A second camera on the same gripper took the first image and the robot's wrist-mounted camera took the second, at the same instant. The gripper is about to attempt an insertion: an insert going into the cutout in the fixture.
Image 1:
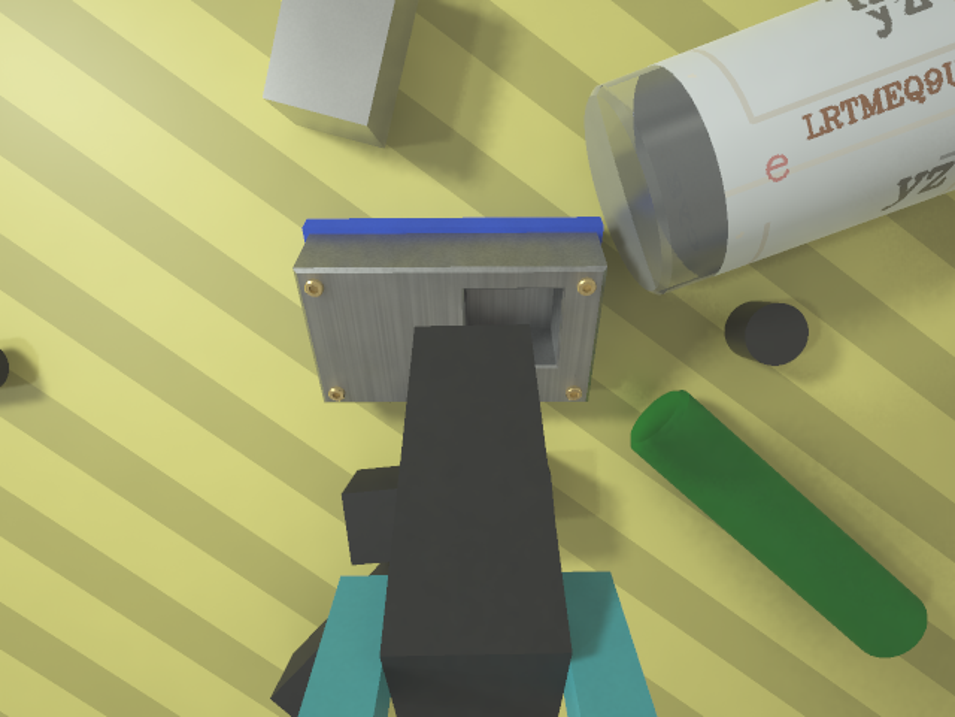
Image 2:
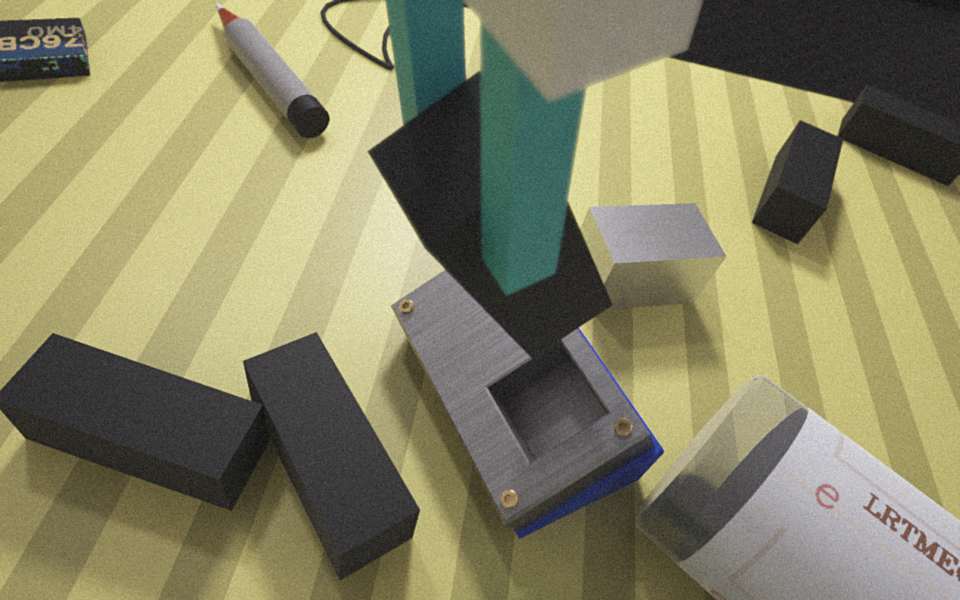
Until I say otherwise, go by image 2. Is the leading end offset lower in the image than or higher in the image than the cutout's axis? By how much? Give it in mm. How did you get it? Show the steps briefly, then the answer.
Leading end at (547, 296), cutout at (544, 399)
Gap along the axis ≈ 38.4 mm
Pushed straight in, it lands at (572, 342)
Its miss has a component of 53.9 px toward the top of the picture
Scale that way ≈ 3.02 px/mm
Offset = 53.9 / 3.02 = 17.8 mm
Final answer: higher, 17.8 mm
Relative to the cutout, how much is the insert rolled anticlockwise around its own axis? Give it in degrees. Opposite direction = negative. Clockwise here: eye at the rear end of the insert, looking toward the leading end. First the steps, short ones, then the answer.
Across its leading end, its midline runs from (508, 322) to (586, 269)
Matched to the cutout, that would run from (508, 322) to (586, 269)
So it's rolled about 0°
Final answer: 0
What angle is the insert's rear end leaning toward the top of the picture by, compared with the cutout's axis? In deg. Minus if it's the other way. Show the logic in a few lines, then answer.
Leading end at (547, 296)
50 mm back along its center line: (488, 208)
If it were straight, that would be at (495, 198)
The difference has a component of 8.5 px toward the bottom of the picture
At about 4.27 px/mm, that's 8.5 / 4.27 = 2.0 mm
Its rear end leans asin(2.0 / 50) = 2° that way, so its leading end points toward the top of the picture
Final answer: -2
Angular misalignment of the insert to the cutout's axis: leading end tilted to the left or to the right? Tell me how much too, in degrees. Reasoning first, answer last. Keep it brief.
Leading end at (547, 296)
50 mm back along its center line: (488, 208)
If it were straight, that would be at (495, 198)
The difference has a component of 6.8 px to the left
At about 4.86 px/mm, that's 6.8 / 4.86 = 1.4 mm
Its rear end leans asin(1.4 / 50) = 2° that way, so its leading end points to the right
Final answer: right, 2°
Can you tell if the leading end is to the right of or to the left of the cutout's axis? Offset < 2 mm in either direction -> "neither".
right
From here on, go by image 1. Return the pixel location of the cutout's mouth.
(512, 330)
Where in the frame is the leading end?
(473, 368)
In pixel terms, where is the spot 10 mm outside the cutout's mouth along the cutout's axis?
(513, 350)
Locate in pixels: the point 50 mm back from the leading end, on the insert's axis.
(475, 567)
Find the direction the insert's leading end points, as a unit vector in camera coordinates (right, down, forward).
[-0.01, -0.66, 0.75]
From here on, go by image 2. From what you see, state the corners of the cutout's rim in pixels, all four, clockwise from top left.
(486, 387), (559, 340), (607, 412), (529, 462)
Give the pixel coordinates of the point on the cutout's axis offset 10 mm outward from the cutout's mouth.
(537, 391)
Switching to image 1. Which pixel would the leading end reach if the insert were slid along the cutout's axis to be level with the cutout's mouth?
(475, 280)
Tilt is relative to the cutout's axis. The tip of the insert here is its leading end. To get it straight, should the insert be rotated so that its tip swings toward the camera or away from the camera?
Away from the camera
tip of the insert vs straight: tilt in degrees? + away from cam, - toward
-3°
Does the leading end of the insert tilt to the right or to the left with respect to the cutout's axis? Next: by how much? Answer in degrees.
left, 1°
